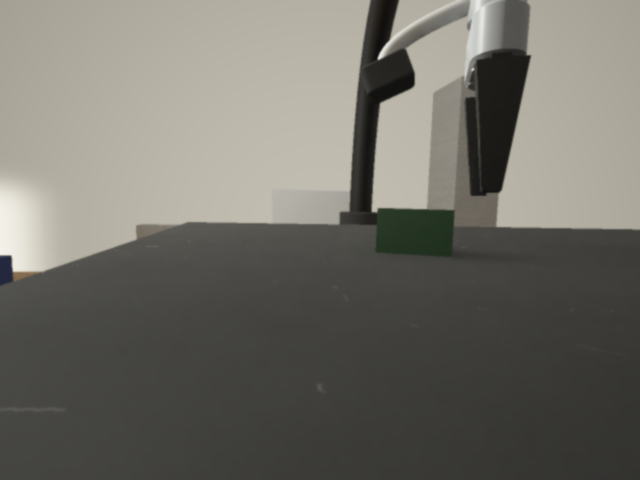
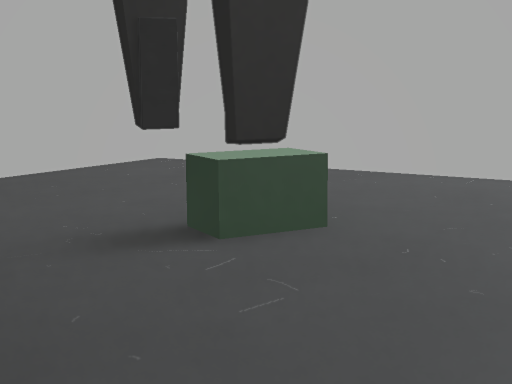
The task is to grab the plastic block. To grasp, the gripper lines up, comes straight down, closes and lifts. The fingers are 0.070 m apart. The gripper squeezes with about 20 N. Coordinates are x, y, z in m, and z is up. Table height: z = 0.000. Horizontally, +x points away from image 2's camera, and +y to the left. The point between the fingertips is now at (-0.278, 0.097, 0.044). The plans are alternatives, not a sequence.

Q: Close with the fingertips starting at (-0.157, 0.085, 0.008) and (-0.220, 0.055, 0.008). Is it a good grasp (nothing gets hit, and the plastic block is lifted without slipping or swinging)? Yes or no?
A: Yes

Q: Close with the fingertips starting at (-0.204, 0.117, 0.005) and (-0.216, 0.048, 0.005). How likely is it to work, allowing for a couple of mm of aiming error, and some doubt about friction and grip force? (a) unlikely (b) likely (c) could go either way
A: a

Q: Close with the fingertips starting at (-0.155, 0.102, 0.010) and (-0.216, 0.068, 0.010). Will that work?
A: Yes.

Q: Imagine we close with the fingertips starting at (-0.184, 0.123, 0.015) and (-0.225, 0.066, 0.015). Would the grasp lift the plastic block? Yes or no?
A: Yes

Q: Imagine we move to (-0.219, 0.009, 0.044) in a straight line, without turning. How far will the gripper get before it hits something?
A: All the way

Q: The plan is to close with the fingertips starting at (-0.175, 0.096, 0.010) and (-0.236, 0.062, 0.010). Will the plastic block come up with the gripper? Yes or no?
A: Yes

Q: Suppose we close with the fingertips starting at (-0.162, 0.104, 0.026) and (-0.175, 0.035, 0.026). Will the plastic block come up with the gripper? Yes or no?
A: No

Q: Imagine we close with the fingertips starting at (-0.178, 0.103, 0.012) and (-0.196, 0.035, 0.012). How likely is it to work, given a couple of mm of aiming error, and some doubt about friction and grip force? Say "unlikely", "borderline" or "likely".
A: borderline

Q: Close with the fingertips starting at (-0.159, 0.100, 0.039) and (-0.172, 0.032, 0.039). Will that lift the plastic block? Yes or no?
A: No

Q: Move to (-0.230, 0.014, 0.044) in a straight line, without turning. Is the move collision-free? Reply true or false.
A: true
